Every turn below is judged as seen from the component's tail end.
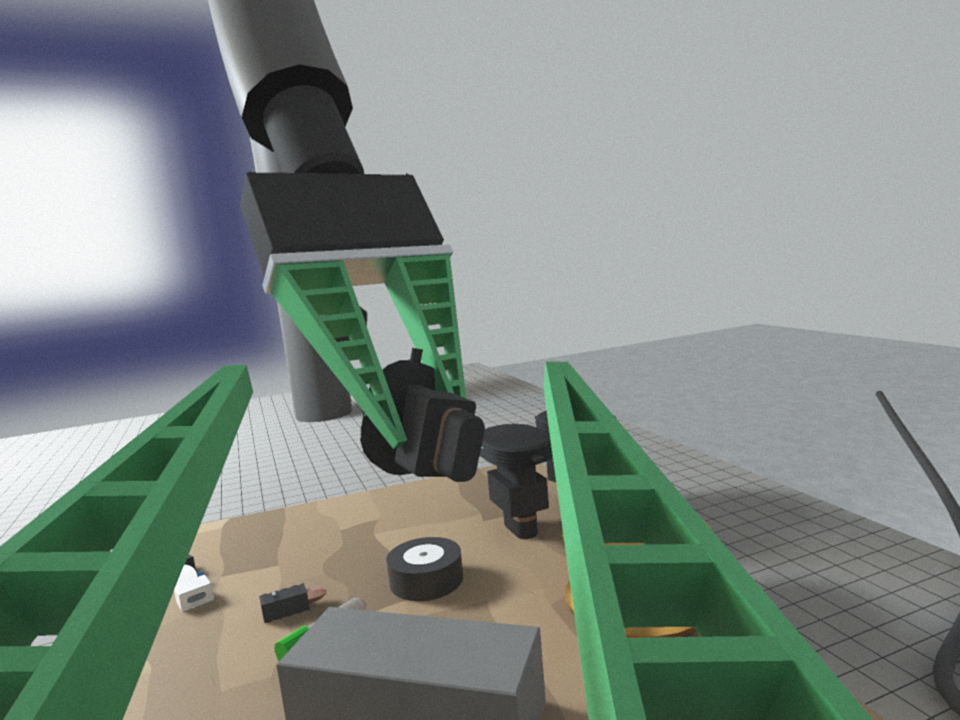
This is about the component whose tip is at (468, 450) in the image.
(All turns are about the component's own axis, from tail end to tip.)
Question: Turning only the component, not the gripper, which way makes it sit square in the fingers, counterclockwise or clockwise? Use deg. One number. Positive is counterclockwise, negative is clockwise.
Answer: -15
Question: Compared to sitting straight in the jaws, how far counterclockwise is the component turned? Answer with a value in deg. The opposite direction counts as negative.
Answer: +15
